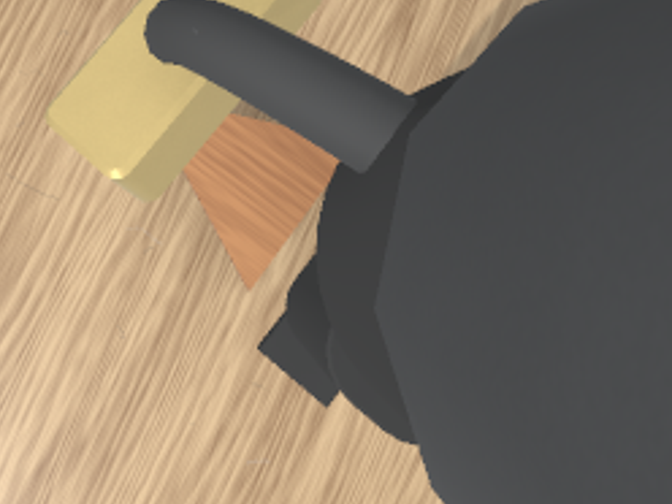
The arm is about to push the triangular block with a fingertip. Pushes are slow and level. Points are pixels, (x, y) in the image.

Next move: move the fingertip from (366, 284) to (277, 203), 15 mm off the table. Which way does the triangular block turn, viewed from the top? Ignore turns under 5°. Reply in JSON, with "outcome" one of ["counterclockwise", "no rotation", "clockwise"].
{"outcome": "no rotation"}
